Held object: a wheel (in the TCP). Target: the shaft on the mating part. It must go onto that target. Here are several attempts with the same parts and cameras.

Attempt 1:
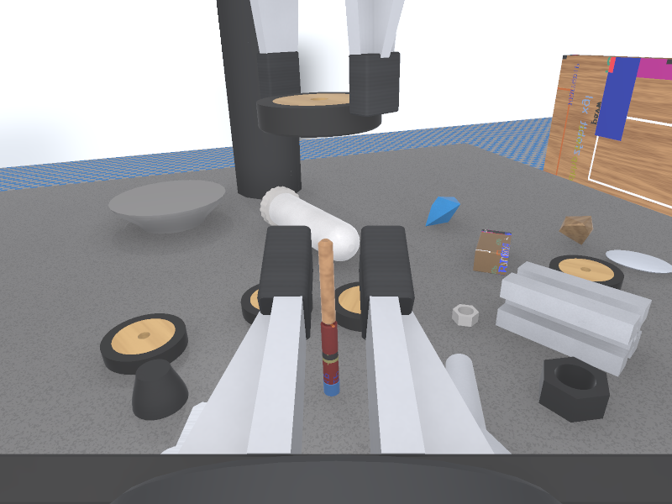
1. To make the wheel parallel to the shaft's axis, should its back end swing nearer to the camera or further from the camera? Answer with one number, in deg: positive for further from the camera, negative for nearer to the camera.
0.0
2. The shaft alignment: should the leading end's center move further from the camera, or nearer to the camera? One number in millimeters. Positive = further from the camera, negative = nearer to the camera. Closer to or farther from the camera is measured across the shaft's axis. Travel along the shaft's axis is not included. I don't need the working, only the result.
0.0
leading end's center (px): (320, 125)
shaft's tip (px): (325, 240)
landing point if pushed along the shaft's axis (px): (325, 240)
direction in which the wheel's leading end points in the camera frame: [0.03, 0.90, 0.43]

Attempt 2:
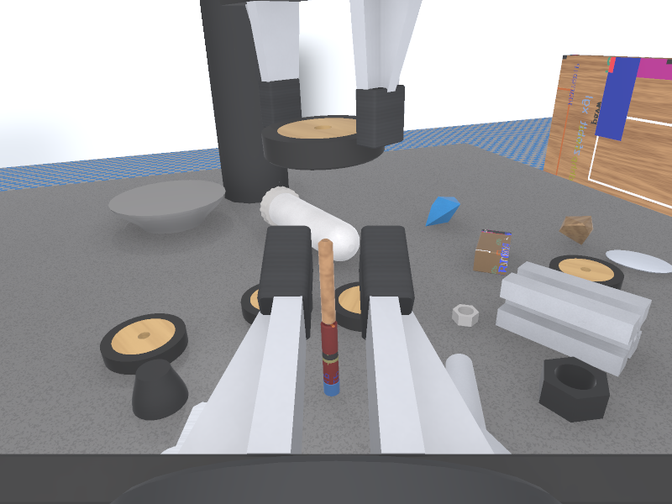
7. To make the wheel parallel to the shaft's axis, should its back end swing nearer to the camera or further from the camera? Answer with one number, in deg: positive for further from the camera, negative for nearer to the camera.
2.0
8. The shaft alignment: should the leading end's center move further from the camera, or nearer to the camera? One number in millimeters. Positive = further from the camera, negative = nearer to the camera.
1.0
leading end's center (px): (324, 152)
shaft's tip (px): (325, 240)
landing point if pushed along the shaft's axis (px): (328, 241)
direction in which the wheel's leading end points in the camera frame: [0.05, 0.88, 0.46]

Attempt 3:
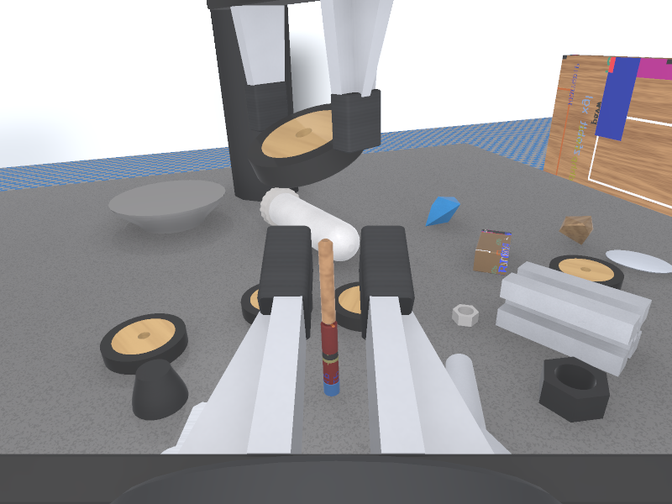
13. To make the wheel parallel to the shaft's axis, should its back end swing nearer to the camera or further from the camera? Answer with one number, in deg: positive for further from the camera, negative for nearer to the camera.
13.4
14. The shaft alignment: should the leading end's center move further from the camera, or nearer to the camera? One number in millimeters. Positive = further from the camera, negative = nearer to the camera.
-1.2
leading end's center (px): (312, 154)
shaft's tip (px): (325, 240)
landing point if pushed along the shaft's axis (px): (316, 239)
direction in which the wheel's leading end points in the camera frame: [0.31, 0.73, 0.61]

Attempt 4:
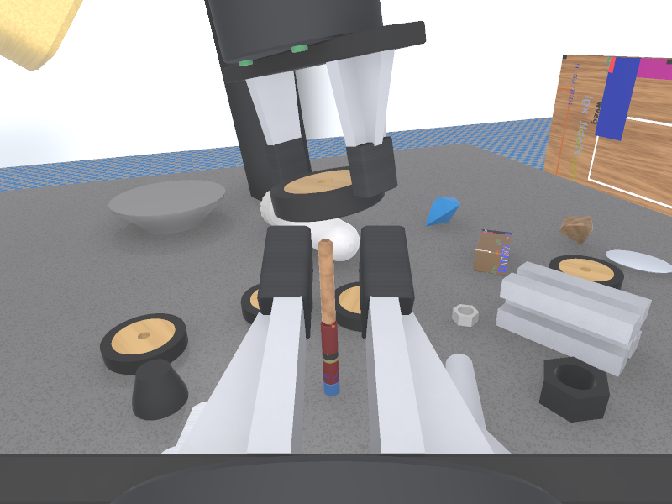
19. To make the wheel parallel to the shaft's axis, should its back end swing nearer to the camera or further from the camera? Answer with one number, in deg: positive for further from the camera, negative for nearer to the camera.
-3.8
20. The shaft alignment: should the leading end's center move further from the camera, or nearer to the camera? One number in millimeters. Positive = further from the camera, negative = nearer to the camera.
-2.2
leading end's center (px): (329, 203)
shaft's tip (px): (325, 240)
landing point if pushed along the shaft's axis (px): (330, 237)
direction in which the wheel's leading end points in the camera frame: [0.17, 0.91, 0.37]

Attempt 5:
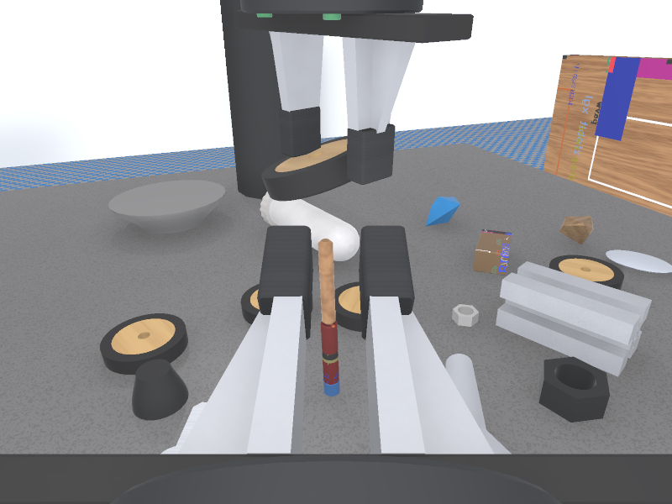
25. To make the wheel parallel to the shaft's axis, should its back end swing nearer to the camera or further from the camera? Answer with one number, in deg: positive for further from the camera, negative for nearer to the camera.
-2.5
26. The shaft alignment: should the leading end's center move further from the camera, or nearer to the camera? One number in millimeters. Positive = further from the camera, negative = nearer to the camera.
-2.0
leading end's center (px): (323, 177)
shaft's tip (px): (325, 240)
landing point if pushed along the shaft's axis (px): (326, 238)
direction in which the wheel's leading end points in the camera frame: [0.32, 0.87, 0.38]

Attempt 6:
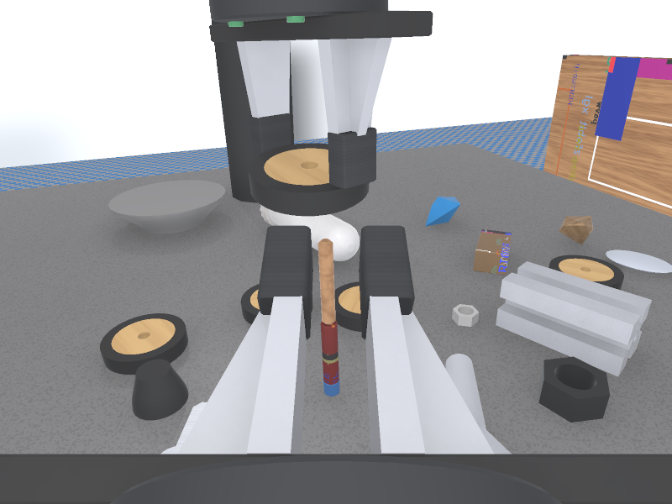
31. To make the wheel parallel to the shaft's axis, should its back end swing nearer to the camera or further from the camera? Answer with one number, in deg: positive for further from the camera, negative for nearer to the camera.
8.9
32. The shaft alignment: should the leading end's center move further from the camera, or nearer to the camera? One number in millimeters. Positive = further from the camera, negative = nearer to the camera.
3.6
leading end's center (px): (310, 188)
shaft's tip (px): (325, 240)
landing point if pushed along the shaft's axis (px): (313, 244)
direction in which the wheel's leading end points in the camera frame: [0.00, 0.83, 0.56]

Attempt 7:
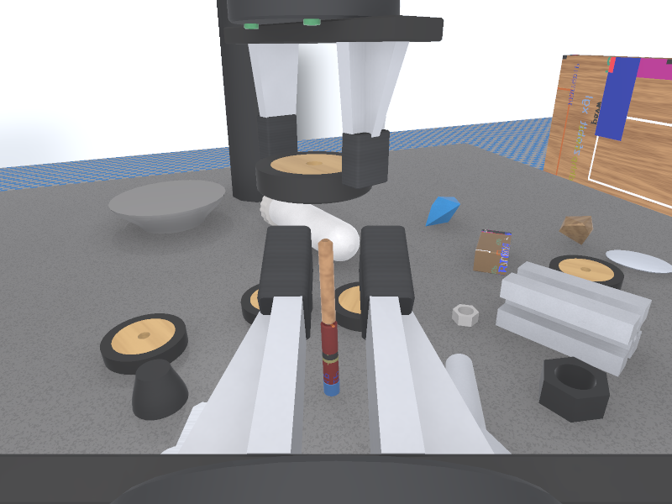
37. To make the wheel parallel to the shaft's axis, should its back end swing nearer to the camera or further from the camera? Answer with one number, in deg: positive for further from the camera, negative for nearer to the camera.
-1.3
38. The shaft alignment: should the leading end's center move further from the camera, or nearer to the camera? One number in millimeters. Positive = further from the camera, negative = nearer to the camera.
-1.1
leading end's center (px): (314, 186)
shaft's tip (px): (325, 240)
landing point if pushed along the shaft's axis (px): (317, 239)
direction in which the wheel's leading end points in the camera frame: [0.00, 0.91, 0.41]

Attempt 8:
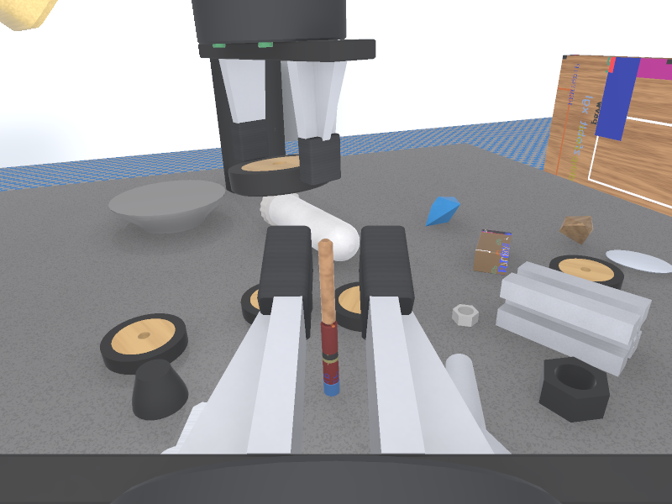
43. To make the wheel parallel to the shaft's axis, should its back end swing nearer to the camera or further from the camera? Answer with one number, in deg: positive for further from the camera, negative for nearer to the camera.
-5.1
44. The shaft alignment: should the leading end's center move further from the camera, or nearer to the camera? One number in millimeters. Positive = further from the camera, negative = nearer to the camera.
-25.0
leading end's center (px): (282, 183)
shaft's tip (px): (325, 240)
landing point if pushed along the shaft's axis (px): (285, 220)
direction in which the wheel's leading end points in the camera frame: [0.10, 0.93, 0.35]
